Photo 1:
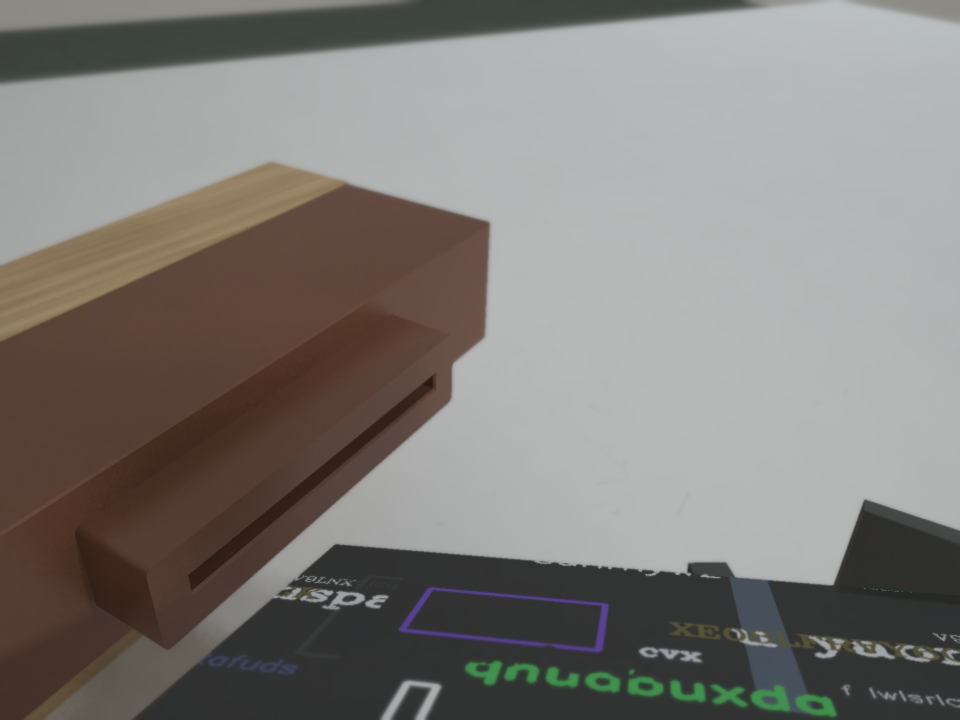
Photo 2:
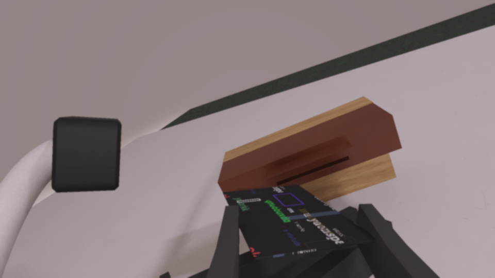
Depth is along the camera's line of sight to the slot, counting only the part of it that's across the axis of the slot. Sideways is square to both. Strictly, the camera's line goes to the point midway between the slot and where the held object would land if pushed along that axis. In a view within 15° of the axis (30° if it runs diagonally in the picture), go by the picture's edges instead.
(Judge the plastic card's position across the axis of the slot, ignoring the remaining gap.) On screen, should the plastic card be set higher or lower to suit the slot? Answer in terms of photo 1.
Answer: higher
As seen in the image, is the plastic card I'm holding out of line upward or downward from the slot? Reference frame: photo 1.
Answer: downward
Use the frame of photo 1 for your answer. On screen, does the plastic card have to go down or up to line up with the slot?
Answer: Up
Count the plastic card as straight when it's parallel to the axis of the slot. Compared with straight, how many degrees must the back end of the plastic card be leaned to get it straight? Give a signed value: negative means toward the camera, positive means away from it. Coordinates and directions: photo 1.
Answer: -7°
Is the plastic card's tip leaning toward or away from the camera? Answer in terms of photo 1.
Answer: It's leaning toward the camera.
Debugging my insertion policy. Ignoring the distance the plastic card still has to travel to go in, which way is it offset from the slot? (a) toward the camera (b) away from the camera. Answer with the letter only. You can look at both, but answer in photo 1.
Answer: a
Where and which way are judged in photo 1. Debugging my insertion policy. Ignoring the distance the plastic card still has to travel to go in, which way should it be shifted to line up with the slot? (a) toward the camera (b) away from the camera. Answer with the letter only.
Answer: b
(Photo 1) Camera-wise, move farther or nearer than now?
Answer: Farther
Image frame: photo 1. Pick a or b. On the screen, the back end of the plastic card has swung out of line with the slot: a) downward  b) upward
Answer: b
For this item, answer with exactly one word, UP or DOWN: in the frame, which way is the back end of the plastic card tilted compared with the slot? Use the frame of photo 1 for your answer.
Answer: UP
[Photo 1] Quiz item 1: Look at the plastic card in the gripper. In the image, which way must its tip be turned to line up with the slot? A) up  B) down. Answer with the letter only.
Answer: A
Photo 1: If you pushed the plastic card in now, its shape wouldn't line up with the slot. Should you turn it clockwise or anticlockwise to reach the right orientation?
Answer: Turn it anticlockwise.
